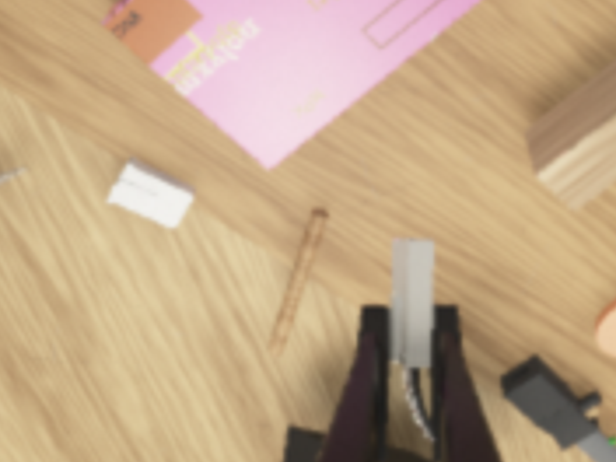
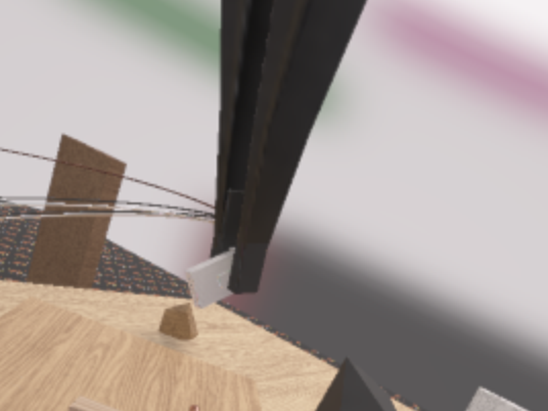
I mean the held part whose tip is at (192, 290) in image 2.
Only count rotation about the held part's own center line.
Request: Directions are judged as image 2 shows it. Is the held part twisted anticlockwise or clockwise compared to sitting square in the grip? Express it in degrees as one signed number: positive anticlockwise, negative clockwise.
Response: 12.7
